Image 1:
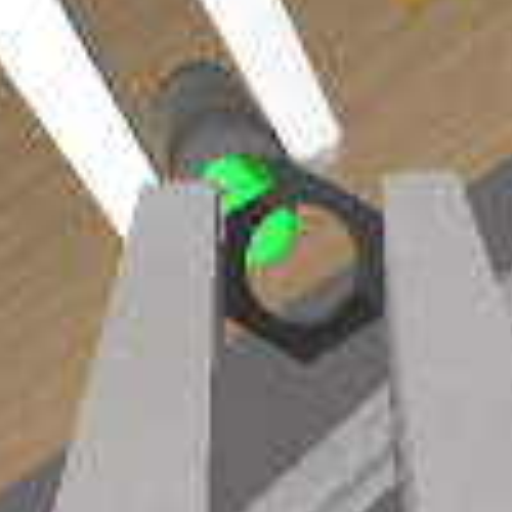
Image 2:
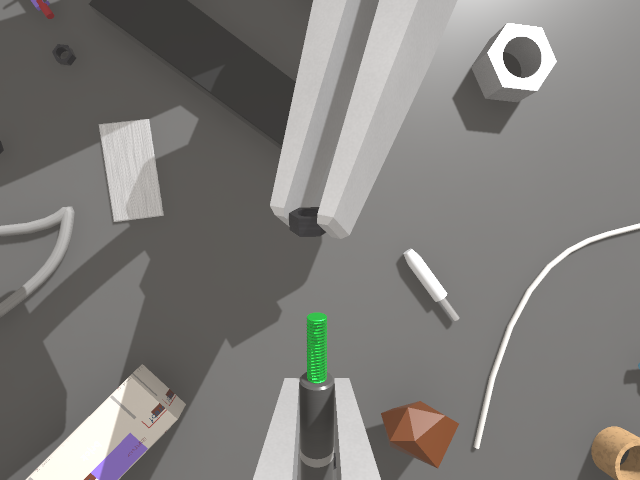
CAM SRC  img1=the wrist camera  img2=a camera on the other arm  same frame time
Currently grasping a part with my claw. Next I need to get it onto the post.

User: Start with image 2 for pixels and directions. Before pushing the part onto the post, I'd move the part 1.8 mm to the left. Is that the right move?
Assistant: Not yet. That move goes the wrong way. Tilt the part's back end 8.1° further from the camera, pivoting on its leading end. Shift the part 1.8 mm to the right. Then push it straight on.

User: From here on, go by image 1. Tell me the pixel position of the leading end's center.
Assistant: (301, 262)

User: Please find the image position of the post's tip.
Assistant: (252, 224)

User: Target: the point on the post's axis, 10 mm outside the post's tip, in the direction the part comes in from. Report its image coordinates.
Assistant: (261, 245)

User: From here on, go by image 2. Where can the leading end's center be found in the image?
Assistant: (310, 230)

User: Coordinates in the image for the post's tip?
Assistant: (316, 316)

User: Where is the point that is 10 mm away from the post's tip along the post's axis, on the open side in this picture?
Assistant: (316, 283)

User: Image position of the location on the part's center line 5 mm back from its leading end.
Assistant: (309, 212)

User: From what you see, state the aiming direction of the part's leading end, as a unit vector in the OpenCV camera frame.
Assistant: [0.01, 0.93, 0.38]

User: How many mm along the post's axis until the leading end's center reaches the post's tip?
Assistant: 24.9 mm

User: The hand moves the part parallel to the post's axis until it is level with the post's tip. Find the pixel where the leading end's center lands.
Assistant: (310, 316)

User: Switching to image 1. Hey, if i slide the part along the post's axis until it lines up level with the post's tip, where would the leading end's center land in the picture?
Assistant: (271, 206)
